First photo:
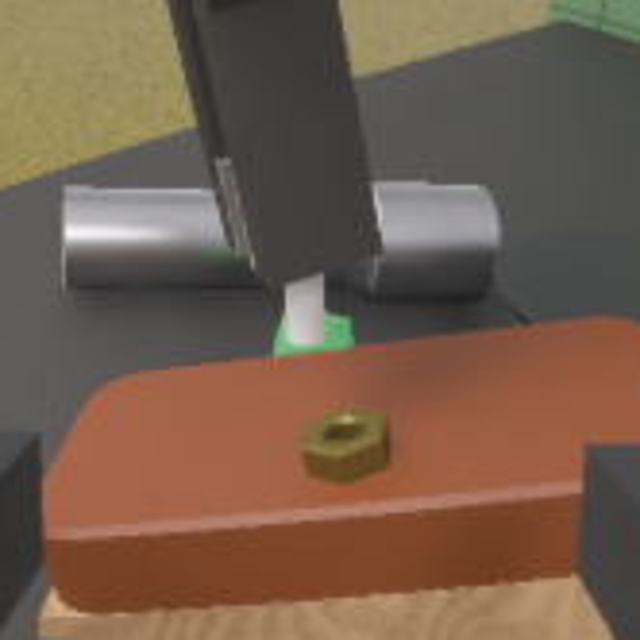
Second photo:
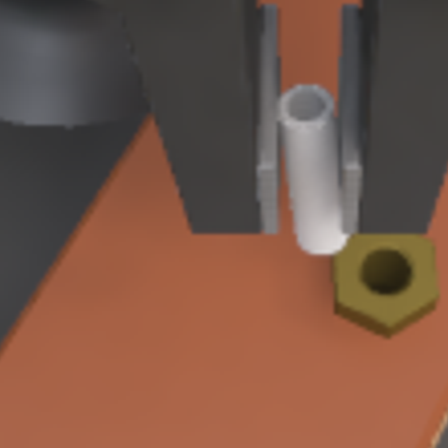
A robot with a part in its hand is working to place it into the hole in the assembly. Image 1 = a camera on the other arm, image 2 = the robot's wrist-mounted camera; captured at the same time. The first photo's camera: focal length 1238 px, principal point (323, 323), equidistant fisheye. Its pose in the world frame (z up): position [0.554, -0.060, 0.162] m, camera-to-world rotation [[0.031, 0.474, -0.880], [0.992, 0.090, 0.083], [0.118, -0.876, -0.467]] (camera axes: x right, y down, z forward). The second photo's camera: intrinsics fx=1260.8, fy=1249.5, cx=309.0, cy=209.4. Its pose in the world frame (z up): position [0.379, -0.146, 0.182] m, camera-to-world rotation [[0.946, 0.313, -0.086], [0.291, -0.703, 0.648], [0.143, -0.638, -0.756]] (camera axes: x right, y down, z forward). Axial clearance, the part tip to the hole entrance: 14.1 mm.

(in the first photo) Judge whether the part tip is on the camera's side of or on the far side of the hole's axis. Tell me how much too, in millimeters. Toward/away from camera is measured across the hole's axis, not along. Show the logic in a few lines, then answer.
The first photo: leading end at (307, 339), hole at (343, 429)
The second photo: leading end at (322, 233), hole at (385, 269)
Let g be the gap along the axis, d the offset away from the first photo's camera, and s the offset to the right in the first photo
s ≈ -2.6 mm
In the first photo it looks 16.5 mm out along the axis: 0.86 g + 0.5 d = 16.5
In the second photo it looks -8.6 mm across the axis (right is positive): -1.0 d + 0.08 s = -8.6
Solving: g = 14.3 mm, d = 8.4 mm
Answer: 8.4 mm to the far side

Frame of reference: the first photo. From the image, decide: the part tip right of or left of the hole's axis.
Left

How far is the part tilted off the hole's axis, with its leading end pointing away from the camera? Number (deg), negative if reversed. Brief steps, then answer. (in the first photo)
If it were straight, the part would be seen about 64° from end-on
It's seen about 71° from end-on
Its tail end leans 71 - 64 = 7° away from the camera, so its leading end points towards the camera
Answer: -7

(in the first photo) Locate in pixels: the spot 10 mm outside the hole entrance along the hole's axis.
(331, 379)

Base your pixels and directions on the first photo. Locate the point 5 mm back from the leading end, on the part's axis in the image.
(305, 311)

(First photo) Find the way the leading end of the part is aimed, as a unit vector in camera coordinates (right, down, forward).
[0.05, 0.95, 0.31]

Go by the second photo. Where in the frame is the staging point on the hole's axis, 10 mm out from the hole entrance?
(390, 242)

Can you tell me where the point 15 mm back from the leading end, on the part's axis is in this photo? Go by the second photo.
(313, 163)

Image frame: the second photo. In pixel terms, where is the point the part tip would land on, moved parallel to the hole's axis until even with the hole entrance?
(321, 272)

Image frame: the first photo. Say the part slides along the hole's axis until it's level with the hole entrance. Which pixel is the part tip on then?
(323, 409)
